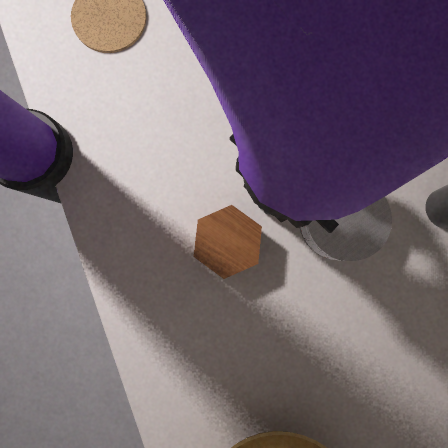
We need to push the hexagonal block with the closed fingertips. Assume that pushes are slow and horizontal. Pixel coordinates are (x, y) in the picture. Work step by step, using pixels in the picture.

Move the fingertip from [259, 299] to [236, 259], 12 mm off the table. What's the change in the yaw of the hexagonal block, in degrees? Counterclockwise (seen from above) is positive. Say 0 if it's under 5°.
Center of mass: [227, 242]
The line of the push goes through the center of mass.
That leaves almost no lever to turn it.
Answer: 0
